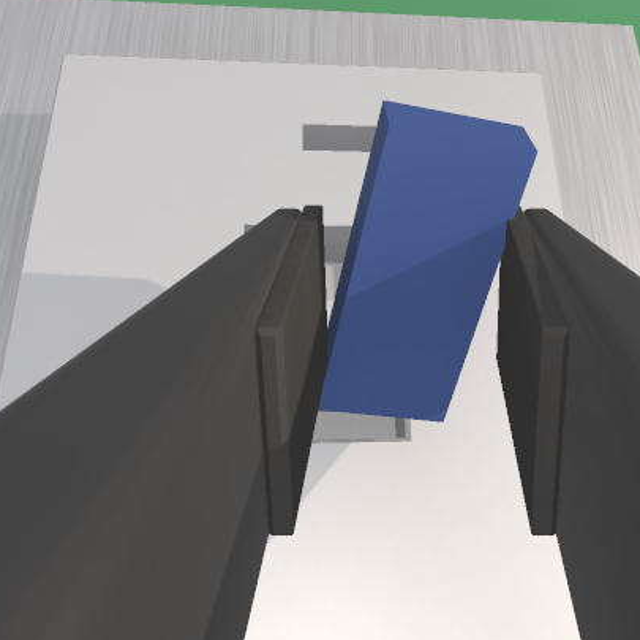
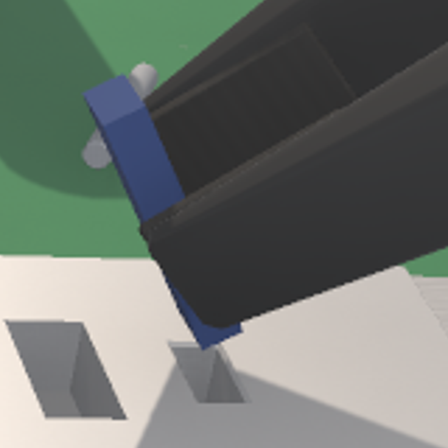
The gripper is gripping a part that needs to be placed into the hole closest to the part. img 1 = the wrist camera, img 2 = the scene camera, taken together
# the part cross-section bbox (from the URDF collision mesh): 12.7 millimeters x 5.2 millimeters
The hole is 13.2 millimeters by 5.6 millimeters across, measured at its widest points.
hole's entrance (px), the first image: (342, 410)
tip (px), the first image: (379, 398)
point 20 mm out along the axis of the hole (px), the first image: (354, 339)
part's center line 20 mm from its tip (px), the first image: (429, 228)
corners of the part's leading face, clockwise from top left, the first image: (315, 374), (435, 387), (443, 422), (317, 409)
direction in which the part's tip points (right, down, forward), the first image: [-0.24, 0.85, 0.47]
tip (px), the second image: (211, 321)
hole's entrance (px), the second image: (209, 371)
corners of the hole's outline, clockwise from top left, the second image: (171, 343), (217, 344), (247, 401), (200, 400)
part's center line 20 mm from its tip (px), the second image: (146, 175)
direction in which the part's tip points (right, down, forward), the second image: [0.43, 0.81, 0.40]
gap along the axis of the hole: 4.7 mm
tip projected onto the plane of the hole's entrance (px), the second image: (203, 357)
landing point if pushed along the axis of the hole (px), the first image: (375, 412)
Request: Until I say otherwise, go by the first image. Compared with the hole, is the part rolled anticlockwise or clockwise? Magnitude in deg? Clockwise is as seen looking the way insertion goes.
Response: 2° clockwise
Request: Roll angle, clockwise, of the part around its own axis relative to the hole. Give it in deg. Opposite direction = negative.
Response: 2
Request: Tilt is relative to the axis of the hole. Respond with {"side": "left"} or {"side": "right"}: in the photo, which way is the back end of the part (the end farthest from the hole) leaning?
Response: {"side": "right"}
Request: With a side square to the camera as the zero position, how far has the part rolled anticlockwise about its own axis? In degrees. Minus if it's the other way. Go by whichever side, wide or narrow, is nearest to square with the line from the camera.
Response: 16
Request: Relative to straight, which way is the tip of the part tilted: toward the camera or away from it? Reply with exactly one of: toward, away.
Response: toward
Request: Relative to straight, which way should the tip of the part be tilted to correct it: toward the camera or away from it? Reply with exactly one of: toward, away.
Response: away
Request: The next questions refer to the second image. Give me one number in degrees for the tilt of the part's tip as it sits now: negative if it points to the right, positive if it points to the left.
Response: -32°
